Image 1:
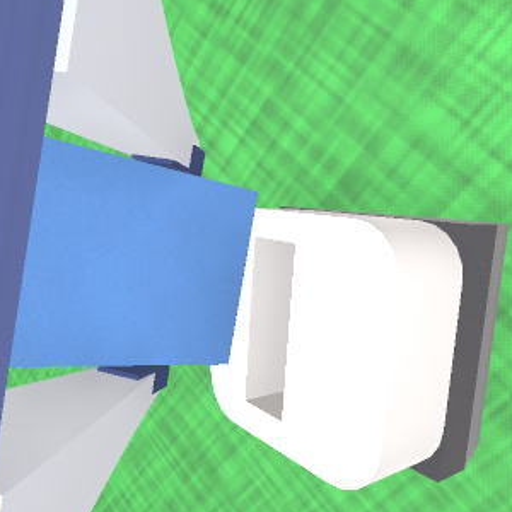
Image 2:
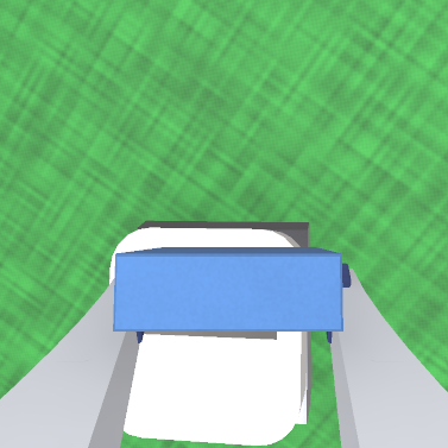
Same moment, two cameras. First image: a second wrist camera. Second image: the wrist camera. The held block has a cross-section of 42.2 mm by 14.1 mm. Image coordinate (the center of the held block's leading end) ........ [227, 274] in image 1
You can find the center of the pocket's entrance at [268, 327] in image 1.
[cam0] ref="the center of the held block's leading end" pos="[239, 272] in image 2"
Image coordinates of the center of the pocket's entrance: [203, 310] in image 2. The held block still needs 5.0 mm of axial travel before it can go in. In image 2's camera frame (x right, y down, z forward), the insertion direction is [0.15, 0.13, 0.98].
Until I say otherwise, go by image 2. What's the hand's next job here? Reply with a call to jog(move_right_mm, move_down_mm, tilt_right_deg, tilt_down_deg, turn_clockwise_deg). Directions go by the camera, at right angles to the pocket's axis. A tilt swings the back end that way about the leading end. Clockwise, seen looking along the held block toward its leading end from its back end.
jog(-11.5, 11.2, -8, 0, 1)
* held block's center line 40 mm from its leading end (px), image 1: [71, 255]
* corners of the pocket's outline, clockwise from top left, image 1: [255, 236], [295, 243], [281, 421], [244, 400]
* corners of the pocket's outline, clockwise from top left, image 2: [133, 282], [277, 286], [276, 339], [131, 333]
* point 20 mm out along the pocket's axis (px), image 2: [184, 319]
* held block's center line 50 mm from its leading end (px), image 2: [230, 289]
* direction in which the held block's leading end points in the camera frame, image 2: [0.00, 0.12, 0.99]
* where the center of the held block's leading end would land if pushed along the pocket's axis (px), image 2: [242, 271]
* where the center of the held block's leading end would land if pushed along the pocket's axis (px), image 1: [243, 273]
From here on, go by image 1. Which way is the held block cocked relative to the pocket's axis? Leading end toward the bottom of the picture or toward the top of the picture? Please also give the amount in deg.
down, 8 degrees
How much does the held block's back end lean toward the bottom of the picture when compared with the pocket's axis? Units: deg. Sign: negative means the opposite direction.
-8
